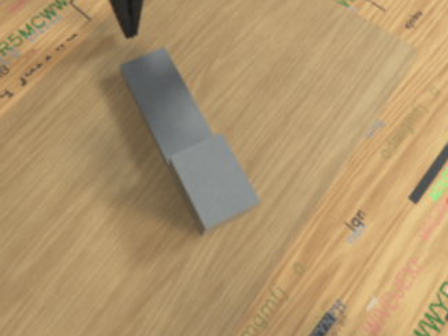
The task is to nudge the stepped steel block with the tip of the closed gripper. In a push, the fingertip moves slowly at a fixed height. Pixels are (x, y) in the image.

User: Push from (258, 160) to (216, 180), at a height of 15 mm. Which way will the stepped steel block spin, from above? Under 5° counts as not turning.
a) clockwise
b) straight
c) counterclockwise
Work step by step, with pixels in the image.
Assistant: In the image, it goes mostly left.
The center of mass is at (191, 150).
The push's line passes below the center of mass.
Pushing left, below the center of mass, turns it clockwise.
Answer: a
